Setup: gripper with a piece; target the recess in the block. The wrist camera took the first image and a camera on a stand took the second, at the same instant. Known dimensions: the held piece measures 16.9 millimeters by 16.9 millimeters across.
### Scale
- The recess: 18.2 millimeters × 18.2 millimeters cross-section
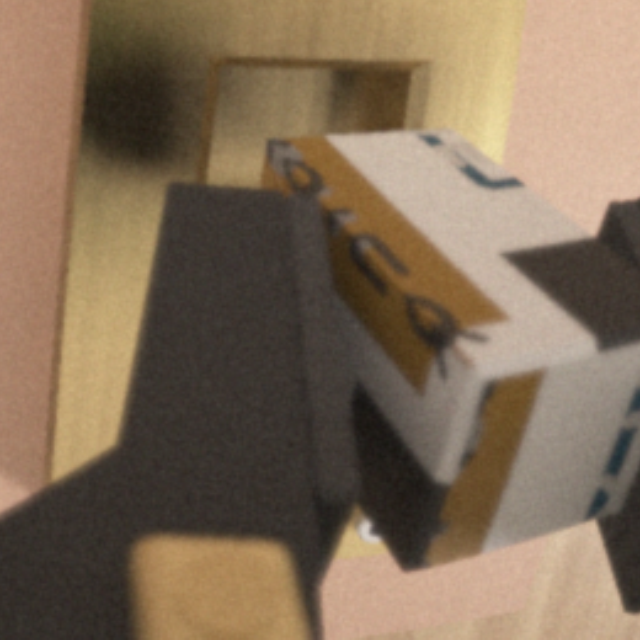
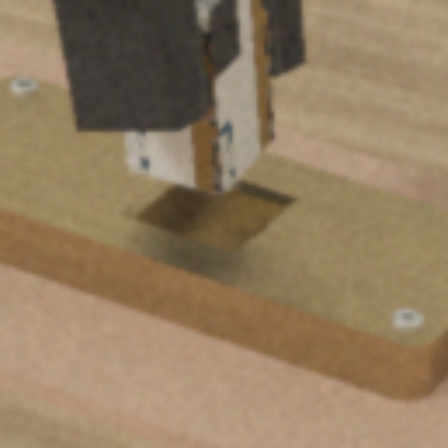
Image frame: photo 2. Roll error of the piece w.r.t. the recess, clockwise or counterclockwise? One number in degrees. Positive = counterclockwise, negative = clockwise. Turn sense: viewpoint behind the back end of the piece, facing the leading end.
0
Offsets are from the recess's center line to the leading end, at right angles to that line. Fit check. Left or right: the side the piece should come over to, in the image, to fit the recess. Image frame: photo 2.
Right
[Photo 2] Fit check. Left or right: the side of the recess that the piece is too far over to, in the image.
Left
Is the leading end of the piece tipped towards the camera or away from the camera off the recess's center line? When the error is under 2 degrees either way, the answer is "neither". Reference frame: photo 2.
Away
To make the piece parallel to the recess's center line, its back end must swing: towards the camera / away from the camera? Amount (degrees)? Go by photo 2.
Away, 5 degrees
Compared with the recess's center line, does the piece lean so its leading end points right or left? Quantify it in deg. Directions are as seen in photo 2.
Right, 7 degrees
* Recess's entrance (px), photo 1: [310, 167]
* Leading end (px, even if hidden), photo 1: [342, 220]
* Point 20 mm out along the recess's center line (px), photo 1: [383, 263]
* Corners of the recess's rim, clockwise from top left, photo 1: [223, 70], [417, 74], [389, 253], [201, 256]
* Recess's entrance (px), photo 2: [209, 206]
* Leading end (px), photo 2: [202, 158]
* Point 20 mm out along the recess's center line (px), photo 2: [218, 93]
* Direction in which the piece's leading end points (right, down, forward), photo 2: [0.05, 0.81, 0.59]
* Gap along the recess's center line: 8.5 mm
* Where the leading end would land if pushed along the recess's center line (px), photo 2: [198, 205]
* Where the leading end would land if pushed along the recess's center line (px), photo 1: [315, 183]
